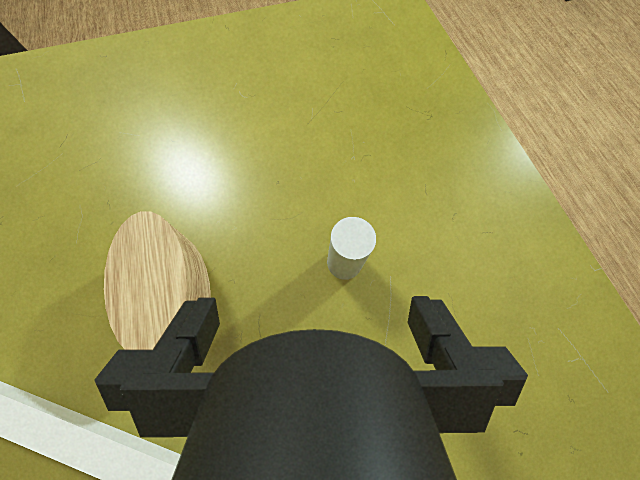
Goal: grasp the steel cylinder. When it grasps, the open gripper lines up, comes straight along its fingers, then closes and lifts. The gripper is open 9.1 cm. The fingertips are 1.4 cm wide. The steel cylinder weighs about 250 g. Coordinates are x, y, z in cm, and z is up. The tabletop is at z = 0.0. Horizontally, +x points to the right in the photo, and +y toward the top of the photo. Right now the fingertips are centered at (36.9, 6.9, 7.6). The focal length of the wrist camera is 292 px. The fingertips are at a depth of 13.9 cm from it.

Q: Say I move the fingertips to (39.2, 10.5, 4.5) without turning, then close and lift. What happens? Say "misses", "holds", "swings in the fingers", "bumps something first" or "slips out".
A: holds
